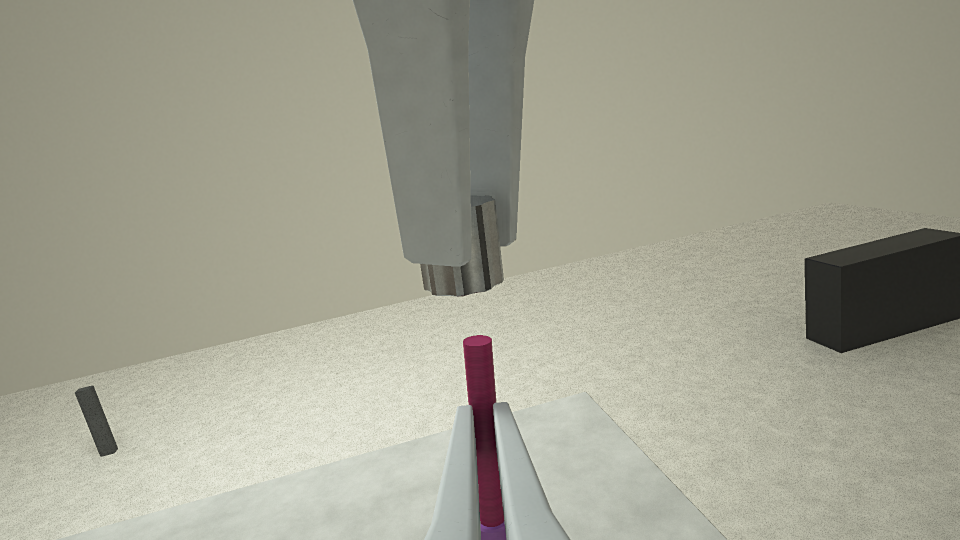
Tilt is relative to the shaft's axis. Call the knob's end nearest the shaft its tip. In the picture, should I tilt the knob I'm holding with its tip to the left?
Yes
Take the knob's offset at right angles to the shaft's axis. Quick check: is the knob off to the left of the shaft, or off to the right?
It's off to the left.
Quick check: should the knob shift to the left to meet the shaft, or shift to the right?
It should shift to the right.
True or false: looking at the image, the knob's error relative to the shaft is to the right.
False
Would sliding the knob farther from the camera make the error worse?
No
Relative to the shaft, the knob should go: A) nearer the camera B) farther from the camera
B
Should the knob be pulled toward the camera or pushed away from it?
pushed
